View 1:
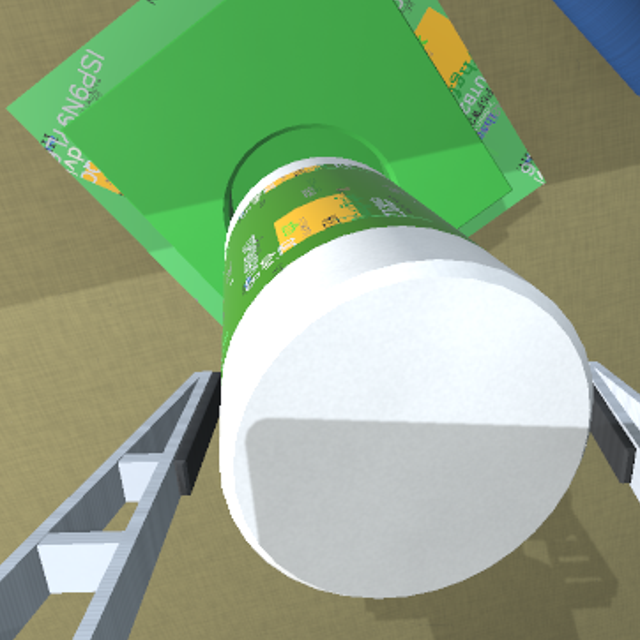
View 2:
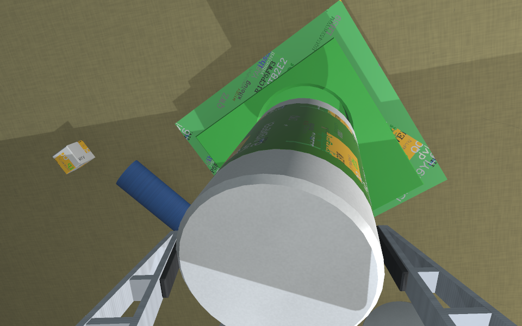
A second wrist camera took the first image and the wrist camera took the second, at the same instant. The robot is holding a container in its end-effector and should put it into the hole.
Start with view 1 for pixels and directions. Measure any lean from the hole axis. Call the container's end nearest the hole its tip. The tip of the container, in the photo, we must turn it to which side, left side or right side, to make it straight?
right

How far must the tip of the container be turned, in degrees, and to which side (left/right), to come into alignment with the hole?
4 degrees, right

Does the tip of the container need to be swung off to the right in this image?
Yes.

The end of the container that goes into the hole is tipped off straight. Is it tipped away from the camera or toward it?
away

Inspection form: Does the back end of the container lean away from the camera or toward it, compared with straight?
The back end leans 4° toward the camera.
